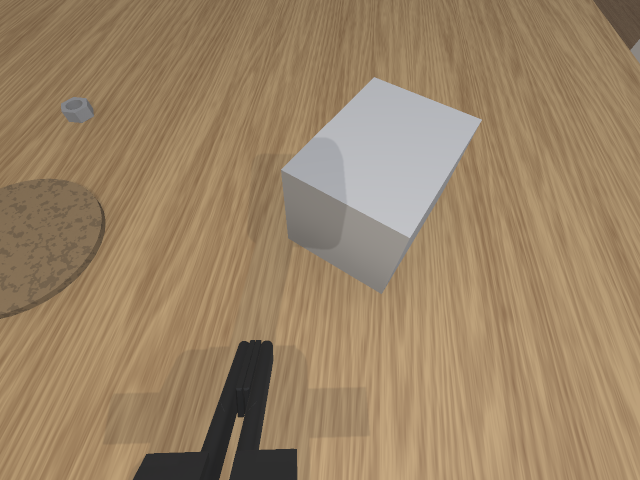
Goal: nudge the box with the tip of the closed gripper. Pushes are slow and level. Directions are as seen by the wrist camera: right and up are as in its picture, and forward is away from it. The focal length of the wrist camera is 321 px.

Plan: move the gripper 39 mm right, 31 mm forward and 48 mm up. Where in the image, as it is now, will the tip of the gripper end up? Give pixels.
[348, 232]

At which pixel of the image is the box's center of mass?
[377, 183]

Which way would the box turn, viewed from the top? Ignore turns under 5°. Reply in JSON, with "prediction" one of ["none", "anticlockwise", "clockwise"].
{"prediction": "none"}

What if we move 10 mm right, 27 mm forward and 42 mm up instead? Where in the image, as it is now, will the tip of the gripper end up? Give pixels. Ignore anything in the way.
[288, 244]

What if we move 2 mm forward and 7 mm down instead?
[257, 366]

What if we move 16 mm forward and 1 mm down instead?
[263, 342]

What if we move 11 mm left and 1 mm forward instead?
[229, 351]

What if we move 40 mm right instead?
[358, 351]

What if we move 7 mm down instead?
[256, 369]
